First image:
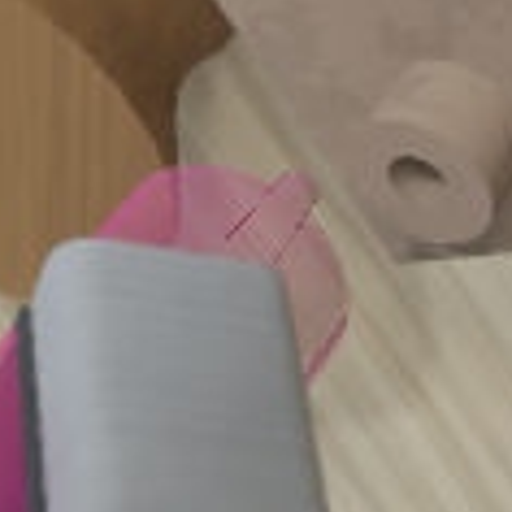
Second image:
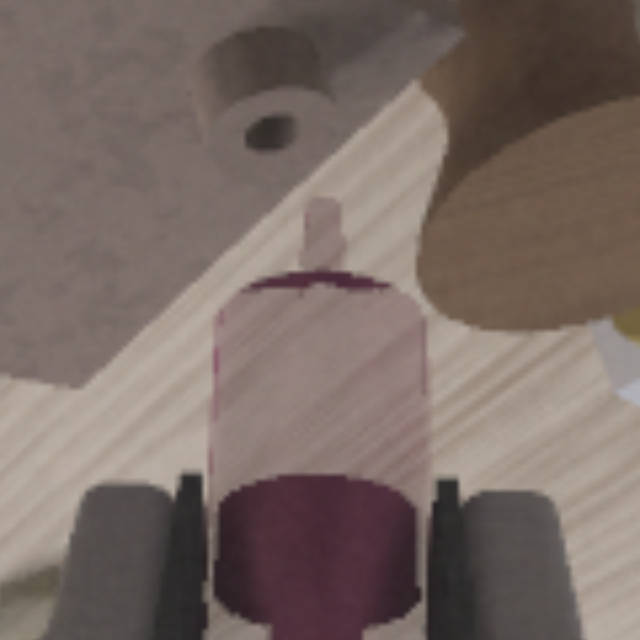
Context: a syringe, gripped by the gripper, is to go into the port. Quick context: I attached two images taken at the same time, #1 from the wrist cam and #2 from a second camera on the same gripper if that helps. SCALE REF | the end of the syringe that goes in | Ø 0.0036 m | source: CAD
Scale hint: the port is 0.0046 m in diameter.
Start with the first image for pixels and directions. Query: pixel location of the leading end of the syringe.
(299, 189)
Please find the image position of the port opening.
(419, 183)
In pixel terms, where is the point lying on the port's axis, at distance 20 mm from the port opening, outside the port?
(280, 397)
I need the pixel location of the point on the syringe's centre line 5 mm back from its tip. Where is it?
(270, 226)
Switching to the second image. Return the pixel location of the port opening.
(273, 133)
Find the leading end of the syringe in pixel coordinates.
(323, 206)
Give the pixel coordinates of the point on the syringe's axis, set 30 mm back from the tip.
(317, 550)
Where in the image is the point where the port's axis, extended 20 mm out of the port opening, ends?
(340, 347)
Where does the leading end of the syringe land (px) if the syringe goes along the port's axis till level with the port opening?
(314, 178)
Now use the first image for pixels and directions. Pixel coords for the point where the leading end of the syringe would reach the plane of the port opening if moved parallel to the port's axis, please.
(319, 160)
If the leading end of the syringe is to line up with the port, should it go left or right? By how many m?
Right, 0.006 m
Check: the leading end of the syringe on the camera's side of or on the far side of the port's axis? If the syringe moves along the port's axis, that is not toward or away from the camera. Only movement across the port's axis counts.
Far side
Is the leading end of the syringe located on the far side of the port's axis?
Yes
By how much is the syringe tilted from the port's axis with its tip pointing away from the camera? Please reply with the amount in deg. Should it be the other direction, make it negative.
15.2
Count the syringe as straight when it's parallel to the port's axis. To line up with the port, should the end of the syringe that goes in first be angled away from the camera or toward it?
toward
